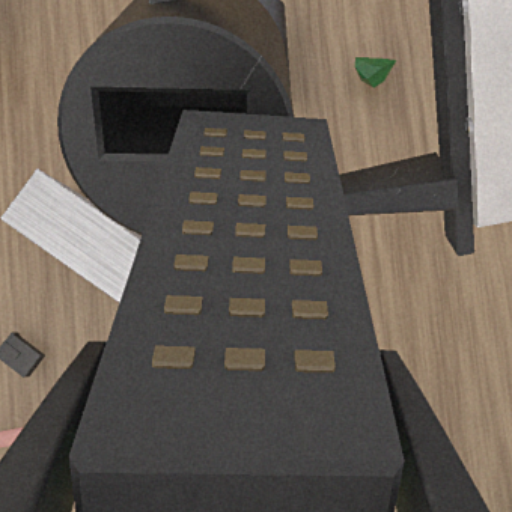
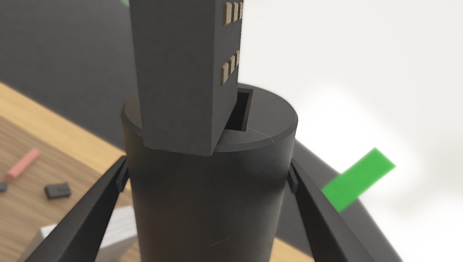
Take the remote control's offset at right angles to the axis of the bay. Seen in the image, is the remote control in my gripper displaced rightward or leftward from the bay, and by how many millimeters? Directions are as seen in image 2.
Leftward, 7.1 mm
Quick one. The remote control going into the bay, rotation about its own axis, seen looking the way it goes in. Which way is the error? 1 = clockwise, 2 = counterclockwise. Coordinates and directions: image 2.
1
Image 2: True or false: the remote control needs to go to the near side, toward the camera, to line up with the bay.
False
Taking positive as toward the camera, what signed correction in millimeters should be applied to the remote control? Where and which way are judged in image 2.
-19.1 mm
